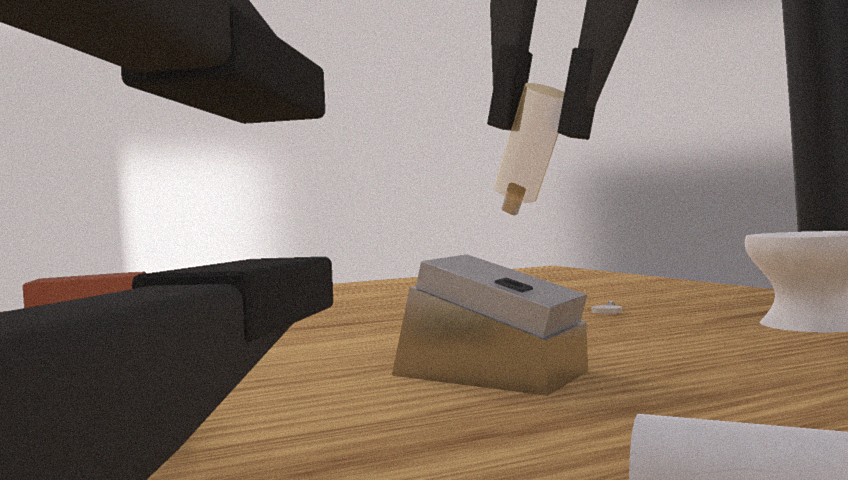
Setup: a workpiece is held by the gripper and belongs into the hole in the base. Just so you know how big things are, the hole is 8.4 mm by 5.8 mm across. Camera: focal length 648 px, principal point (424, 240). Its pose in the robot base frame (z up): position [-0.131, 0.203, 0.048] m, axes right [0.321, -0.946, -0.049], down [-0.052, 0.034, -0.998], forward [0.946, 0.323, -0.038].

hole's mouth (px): (514, 283)
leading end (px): (509, 211)
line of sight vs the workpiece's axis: 68 degrees
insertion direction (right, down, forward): [-0.19, 0.96, 0.20]
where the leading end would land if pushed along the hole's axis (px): (495, 276)
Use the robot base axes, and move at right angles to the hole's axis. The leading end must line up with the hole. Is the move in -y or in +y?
-y
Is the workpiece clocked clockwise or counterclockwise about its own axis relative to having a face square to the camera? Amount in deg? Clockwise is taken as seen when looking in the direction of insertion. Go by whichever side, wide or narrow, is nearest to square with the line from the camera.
clockwise, 22 degrees
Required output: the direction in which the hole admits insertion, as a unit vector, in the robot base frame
[0.08, 0.27, -0.96]
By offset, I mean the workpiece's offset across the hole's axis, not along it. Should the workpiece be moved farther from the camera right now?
No
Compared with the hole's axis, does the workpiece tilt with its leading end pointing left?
yes
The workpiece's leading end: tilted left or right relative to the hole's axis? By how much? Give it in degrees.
left, 5 degrees
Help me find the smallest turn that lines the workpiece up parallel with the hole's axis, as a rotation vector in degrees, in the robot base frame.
[-8, 13, 3]
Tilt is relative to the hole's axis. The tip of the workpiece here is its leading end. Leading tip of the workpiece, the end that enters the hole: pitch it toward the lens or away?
Toward the lens
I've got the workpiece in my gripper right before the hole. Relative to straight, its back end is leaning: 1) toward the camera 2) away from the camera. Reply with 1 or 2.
1
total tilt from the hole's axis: 15 degrees
